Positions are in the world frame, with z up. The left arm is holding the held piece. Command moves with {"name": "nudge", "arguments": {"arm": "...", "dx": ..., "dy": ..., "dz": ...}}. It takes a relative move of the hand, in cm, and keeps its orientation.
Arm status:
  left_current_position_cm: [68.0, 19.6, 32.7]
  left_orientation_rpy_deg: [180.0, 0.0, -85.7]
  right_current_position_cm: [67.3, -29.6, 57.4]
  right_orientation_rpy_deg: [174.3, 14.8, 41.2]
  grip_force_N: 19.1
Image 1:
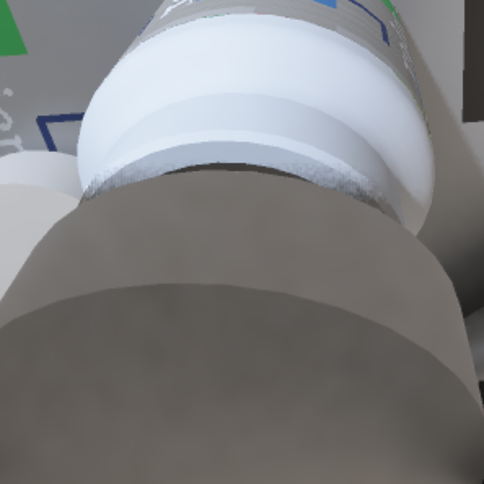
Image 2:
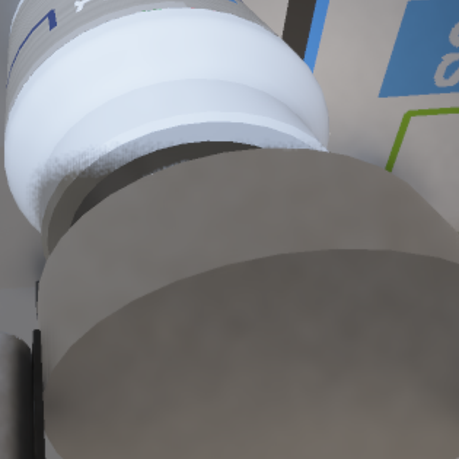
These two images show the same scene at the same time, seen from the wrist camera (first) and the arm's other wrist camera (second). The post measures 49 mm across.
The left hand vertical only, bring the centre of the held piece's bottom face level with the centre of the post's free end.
{"name": "nudge", "arguments": {"arm": "left", "dx": 0.0, "dy": 0.0, "dz": -1.0}}
